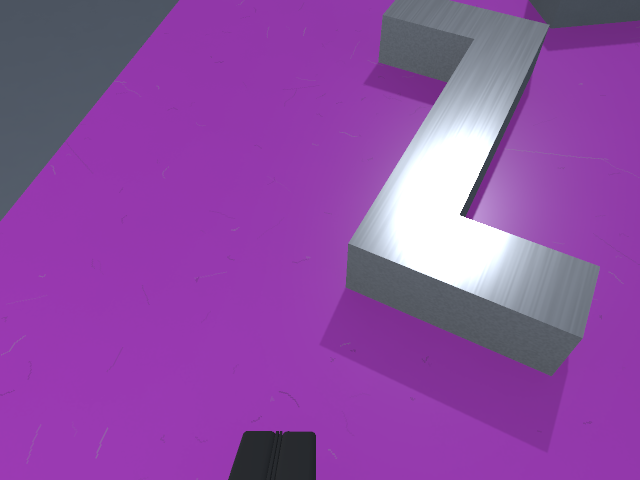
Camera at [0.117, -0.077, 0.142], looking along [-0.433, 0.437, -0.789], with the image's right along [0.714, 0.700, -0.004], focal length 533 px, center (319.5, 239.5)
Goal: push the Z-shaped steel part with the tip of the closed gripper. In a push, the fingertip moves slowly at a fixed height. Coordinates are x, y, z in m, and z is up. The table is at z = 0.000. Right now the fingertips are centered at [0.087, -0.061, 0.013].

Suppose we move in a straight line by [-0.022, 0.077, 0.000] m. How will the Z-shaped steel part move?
It slides along with almost no turn.

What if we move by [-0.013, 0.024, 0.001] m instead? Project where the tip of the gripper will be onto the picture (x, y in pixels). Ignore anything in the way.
[311, 368]

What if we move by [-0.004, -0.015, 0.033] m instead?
[189, 474]
